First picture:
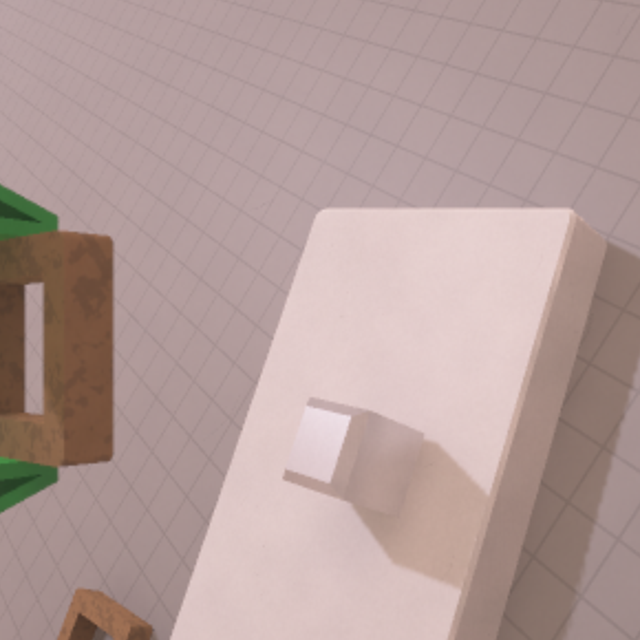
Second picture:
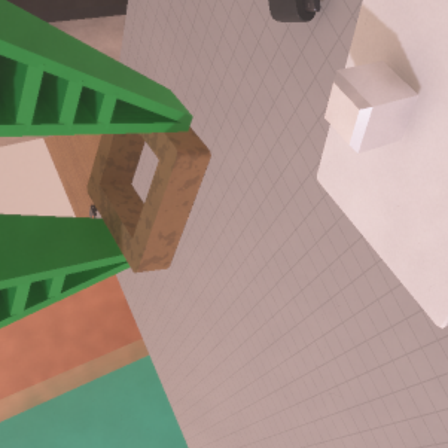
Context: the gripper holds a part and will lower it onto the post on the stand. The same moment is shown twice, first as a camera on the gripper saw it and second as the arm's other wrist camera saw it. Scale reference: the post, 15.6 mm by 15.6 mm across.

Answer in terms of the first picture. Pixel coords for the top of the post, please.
(317, 443)
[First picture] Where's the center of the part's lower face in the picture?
(58, 348)
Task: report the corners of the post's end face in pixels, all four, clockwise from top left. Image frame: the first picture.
(306, 405), (351, 416), (329, 483), (285, 468)
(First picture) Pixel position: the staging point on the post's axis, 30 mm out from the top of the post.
(178, 393)
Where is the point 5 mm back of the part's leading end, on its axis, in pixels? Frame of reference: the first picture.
(22, 348)
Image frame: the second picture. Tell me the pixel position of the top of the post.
(341, 113)
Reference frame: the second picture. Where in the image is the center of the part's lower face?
(160, 173)
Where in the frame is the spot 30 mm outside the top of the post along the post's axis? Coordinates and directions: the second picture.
(234, 141)
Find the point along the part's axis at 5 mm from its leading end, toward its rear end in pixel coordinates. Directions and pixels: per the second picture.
(136, 173)
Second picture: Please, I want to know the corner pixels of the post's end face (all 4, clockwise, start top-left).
(333, 82), (359, 109), (349, 145), (324, 117)
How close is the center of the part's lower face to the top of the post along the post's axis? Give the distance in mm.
48 mm
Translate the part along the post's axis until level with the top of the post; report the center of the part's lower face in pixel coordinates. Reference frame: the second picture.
(348, 122)
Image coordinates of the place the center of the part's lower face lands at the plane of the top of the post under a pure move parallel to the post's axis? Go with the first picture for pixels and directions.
(305, 438)
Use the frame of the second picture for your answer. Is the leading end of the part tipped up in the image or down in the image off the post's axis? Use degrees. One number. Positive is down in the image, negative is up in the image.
15
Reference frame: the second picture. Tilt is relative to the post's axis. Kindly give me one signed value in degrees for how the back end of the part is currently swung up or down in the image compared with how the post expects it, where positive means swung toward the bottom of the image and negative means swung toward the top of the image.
-15°
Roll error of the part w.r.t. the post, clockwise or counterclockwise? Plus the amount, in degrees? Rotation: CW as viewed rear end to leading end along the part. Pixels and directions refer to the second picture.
7 degrees counterclockwise
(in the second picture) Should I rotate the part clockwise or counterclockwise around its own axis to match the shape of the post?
Clockwise
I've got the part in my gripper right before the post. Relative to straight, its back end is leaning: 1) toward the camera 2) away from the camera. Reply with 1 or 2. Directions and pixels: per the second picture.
1
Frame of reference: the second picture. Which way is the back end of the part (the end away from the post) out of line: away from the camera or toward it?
Toward it
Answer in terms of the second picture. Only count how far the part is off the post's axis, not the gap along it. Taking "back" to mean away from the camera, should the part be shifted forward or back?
back
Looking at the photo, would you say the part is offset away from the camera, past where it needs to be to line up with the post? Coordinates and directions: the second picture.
No
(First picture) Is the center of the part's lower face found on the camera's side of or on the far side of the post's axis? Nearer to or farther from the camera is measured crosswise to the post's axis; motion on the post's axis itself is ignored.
Far side
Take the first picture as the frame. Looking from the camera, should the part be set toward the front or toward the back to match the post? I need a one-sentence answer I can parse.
It should be set toward the front.
